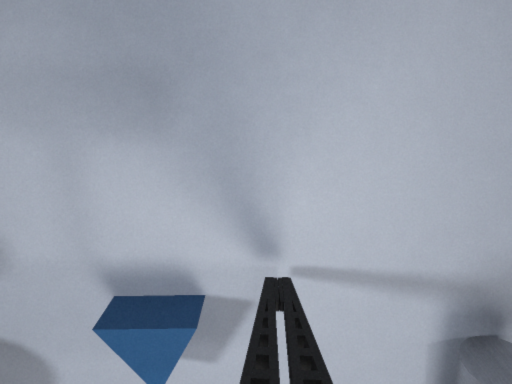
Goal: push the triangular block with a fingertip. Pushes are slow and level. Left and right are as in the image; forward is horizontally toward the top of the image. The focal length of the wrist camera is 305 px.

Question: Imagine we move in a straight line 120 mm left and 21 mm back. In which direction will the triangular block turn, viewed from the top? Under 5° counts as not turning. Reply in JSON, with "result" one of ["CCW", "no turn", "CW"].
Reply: {"result": "no turn"}
